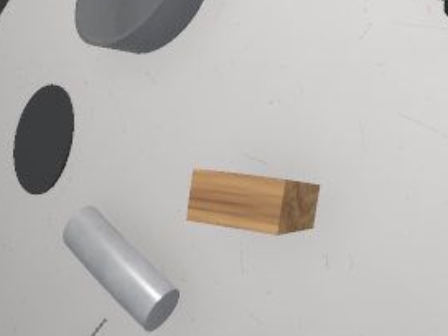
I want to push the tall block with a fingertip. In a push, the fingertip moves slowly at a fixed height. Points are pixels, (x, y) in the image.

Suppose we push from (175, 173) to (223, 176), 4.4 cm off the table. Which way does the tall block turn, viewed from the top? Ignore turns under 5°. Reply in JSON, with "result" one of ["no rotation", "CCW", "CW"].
{"result": "CW"}
